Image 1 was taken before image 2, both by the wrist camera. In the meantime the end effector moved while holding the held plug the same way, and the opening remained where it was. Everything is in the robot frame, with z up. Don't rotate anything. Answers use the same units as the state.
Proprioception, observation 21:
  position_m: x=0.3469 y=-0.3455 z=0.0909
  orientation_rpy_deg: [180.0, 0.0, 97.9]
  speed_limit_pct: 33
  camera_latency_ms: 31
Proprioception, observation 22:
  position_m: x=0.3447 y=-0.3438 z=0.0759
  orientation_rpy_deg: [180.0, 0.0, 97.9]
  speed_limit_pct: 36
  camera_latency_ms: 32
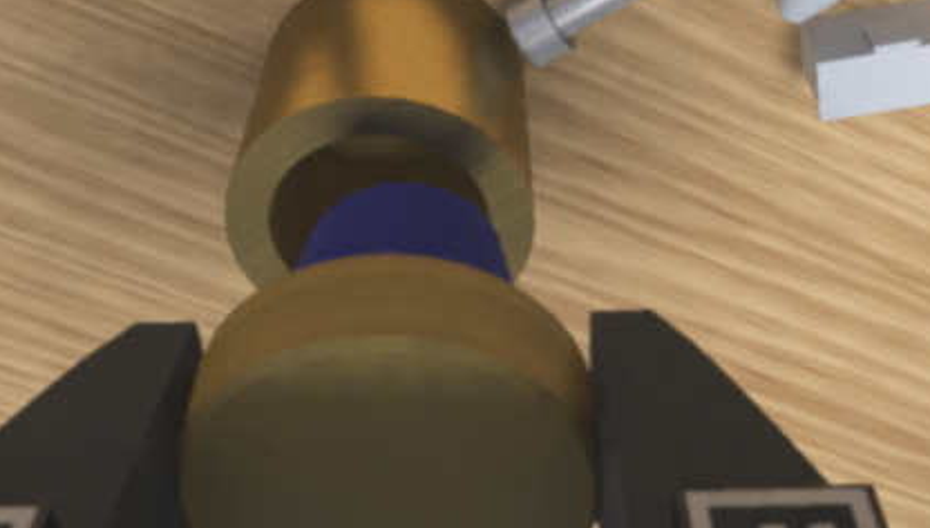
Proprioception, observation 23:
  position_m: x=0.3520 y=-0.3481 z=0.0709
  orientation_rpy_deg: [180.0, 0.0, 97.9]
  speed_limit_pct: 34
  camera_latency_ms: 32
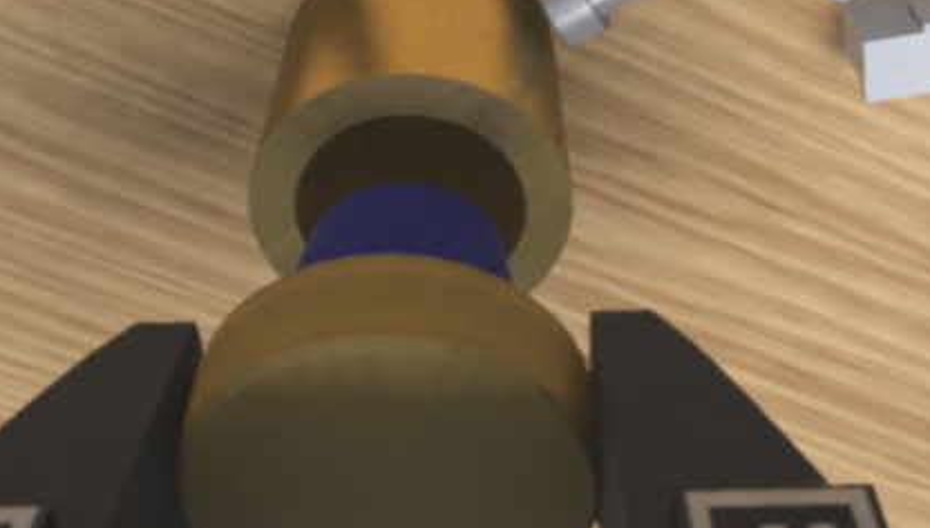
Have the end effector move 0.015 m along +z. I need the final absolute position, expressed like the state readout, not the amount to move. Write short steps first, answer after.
Now at x=0.3520 y=-0.3481 z=0.0709
Move by x=0.0000 y=0.0000 z=0.0150
x: 0.3520 + 0.0000 = 0.3520
y: -0.3481 + 0.0000 = -0.3481
z: 0.0709 + 0.0150 = 0.0859
Answer: x=0.3520 y=-0.3481 z=0.0859
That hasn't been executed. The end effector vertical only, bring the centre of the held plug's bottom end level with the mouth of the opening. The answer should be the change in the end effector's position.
x=0.0000 y=0.0000 z=-0.0108
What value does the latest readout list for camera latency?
32 ms
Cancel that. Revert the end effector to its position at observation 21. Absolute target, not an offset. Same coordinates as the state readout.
x=0.3469 y=-0.3455 z=0.0909
